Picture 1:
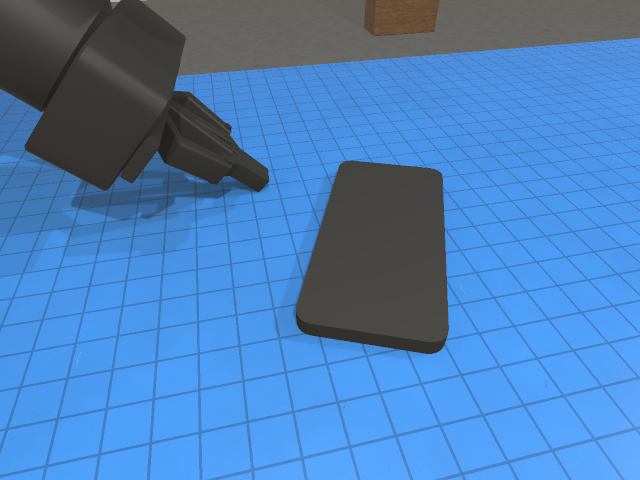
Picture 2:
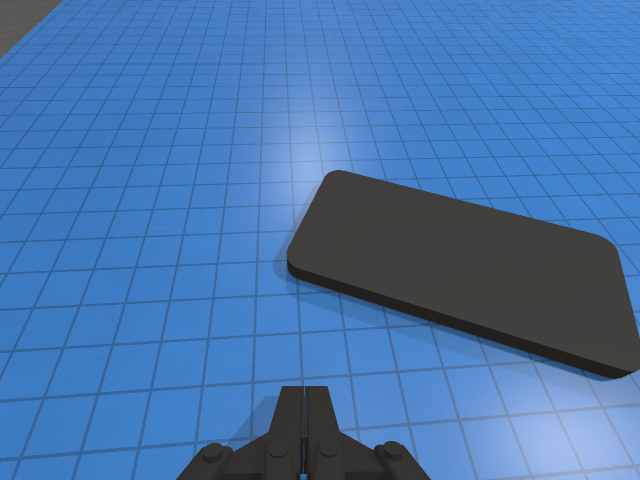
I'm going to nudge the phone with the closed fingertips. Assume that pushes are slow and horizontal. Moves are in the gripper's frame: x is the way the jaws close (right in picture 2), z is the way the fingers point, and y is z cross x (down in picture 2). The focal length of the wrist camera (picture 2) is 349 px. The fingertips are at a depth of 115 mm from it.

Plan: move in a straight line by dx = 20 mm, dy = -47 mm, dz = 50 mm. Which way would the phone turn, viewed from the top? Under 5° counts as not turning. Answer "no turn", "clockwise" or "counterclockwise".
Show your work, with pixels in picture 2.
The push goes from (304, 401) to (350, 240).
In picture 2, it goes mostly up.
The center of mass is at (452, 255).
The push's line passes left of the center of mass.
Pushing up, left of the center of mass, turns it clockwise.
Answer: clockwise
